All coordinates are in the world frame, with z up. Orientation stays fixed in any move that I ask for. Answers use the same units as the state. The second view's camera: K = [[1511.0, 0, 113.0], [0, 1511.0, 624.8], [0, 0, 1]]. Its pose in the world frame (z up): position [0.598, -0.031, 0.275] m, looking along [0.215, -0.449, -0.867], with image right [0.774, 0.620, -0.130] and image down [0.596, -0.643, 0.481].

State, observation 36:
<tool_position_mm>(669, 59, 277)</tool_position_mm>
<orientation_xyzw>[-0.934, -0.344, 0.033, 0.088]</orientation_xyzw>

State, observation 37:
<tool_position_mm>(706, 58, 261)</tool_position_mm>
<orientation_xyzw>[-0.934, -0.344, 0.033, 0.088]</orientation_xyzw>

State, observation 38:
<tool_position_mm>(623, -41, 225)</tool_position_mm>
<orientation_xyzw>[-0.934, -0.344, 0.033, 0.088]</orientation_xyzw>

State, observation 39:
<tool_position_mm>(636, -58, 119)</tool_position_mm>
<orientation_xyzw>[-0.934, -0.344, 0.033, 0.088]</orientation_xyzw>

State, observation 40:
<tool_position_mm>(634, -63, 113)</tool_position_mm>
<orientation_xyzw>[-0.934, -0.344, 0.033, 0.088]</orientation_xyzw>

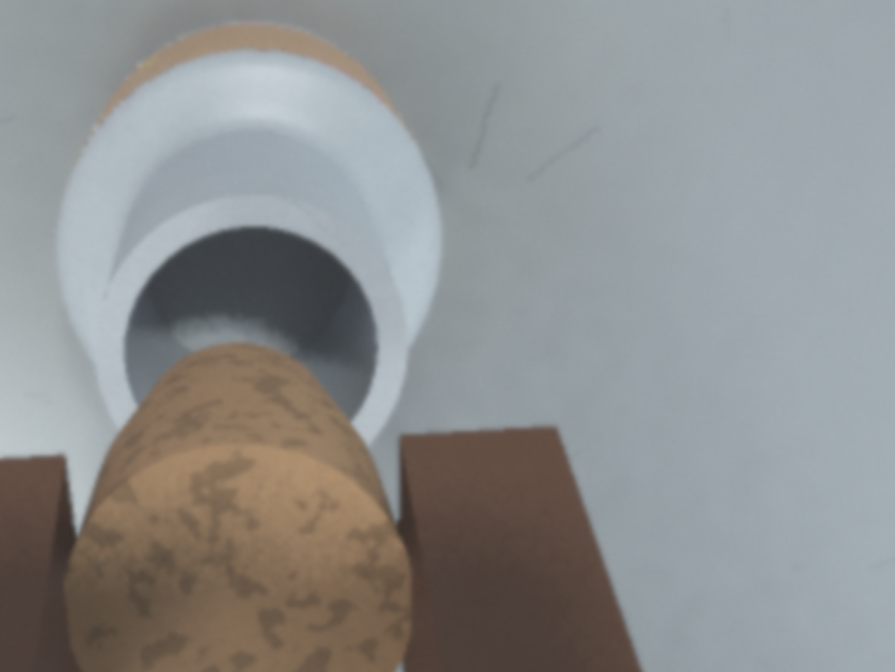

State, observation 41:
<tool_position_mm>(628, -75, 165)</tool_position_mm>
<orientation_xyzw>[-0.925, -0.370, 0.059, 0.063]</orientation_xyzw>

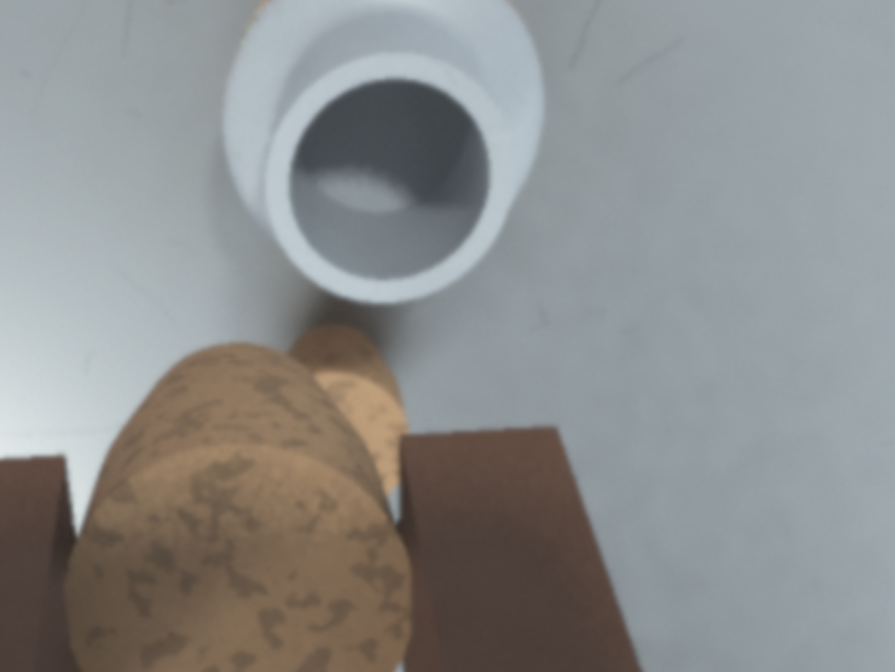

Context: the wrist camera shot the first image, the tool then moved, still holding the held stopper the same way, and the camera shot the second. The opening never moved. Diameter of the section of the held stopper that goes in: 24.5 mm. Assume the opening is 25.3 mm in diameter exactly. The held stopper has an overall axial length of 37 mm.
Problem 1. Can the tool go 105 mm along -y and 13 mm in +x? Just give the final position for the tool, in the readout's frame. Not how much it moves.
(641, -180, 165)
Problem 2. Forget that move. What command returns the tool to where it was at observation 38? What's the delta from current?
(-5, 34, 60)
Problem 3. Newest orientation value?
[-0.925, -0.370, 0.059, 0.063]
